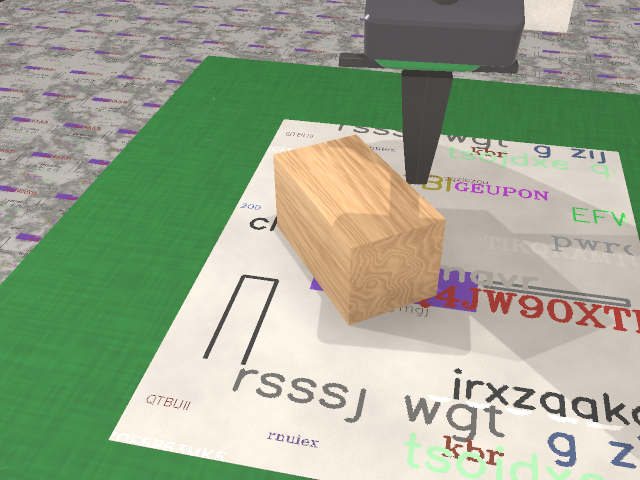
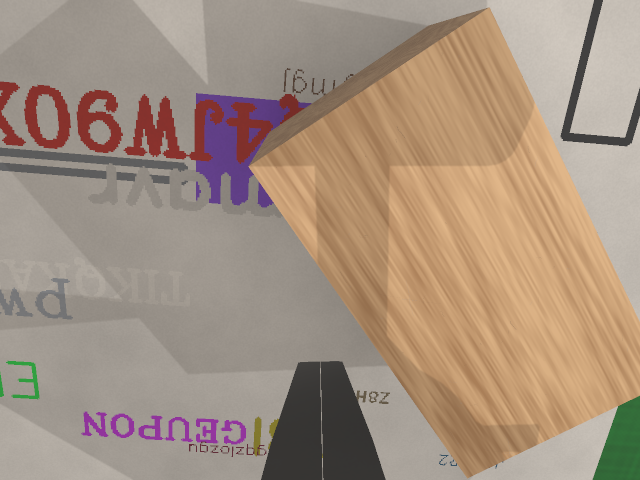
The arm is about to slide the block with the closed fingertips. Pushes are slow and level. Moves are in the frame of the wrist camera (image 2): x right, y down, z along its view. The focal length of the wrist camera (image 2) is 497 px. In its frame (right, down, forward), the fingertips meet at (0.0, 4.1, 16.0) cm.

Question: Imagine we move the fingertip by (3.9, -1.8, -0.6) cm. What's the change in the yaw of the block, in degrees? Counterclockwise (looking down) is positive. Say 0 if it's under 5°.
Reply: 20

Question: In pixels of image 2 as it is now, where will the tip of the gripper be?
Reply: (444, 313)

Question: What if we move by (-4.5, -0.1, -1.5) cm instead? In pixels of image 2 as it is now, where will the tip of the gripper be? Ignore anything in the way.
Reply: (168, 377)

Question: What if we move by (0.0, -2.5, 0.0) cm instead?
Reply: (320, 290)

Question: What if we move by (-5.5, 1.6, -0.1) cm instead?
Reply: (149, 415)

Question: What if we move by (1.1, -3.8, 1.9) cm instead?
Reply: (350, 247)
